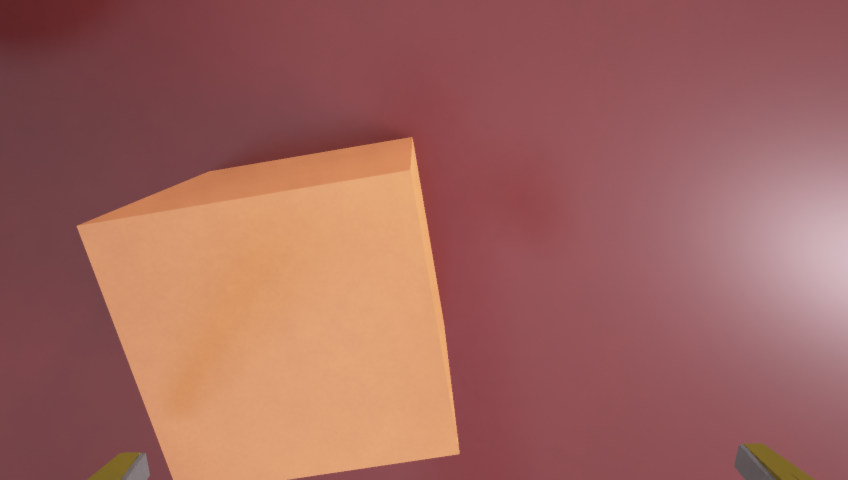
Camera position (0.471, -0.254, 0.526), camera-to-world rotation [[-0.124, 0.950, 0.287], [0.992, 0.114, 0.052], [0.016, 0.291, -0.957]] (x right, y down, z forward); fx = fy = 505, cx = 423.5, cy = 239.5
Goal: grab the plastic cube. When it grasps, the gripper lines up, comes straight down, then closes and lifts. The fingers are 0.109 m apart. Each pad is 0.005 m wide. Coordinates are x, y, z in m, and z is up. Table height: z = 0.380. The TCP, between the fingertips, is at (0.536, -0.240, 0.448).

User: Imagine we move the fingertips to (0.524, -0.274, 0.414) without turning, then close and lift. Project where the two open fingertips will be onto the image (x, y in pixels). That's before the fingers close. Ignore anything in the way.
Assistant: (76, 309) and (530, 304)

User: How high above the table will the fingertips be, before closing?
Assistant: 0.034 m

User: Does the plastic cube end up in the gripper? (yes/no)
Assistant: yes

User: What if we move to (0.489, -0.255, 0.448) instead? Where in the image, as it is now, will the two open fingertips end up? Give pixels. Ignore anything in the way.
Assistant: (43, 211) and (734, 206)

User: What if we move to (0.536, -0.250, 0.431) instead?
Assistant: (146, 401) and (647, 395)
